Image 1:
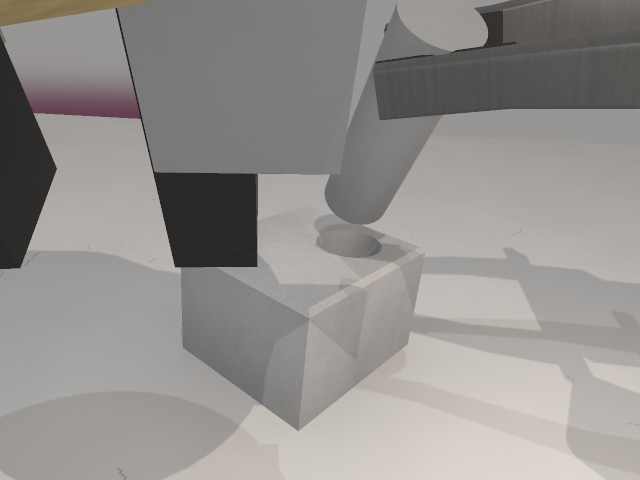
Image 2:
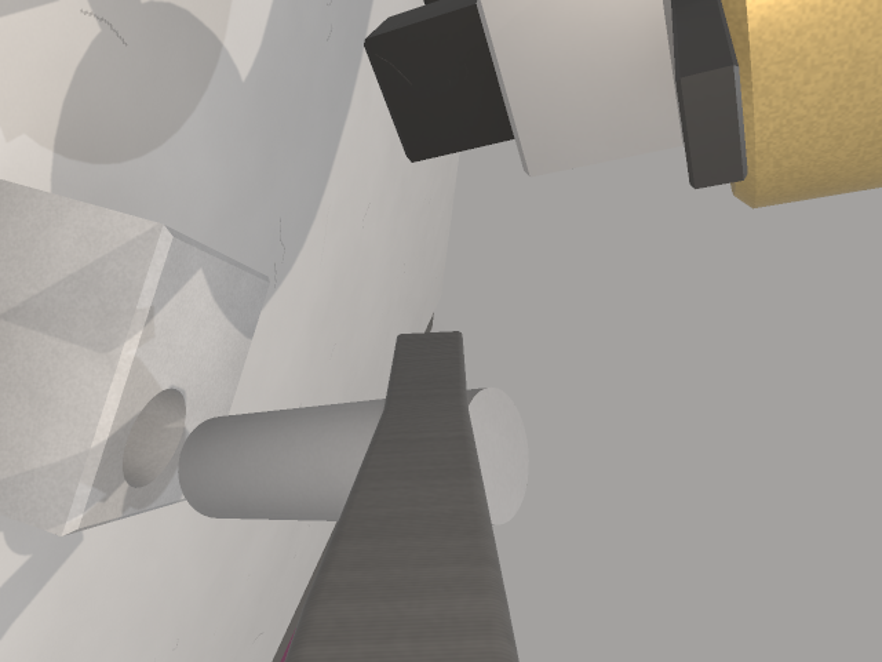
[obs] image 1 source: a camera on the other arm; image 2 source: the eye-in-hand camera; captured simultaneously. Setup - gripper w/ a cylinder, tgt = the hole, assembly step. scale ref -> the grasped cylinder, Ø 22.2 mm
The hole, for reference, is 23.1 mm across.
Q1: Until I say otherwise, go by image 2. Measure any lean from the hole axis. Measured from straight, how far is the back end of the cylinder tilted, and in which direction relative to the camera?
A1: 33°, toward the camera

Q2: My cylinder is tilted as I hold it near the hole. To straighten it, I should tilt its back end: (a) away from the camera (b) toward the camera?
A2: a

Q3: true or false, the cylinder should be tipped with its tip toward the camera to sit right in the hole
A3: true

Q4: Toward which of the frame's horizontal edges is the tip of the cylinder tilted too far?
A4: Toward the bottom edge

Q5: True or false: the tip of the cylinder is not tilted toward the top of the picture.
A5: True

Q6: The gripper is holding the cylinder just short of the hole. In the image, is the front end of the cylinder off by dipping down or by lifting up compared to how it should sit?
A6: down

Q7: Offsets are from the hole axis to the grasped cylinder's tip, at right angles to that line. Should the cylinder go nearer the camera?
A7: Yes

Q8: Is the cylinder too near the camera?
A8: No

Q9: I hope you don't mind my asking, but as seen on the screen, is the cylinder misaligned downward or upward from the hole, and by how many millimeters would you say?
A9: Downward, 1.5 mm

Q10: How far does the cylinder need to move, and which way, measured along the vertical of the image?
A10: 1.5 mm toward the top
